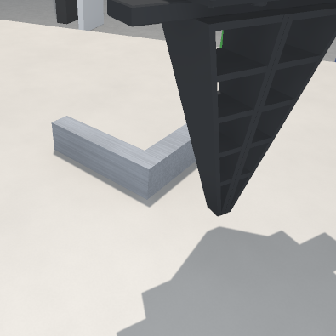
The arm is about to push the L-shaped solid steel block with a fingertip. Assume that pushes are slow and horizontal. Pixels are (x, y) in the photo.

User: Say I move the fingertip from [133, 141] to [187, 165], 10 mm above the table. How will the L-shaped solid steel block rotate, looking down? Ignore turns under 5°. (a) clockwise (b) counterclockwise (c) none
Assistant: a
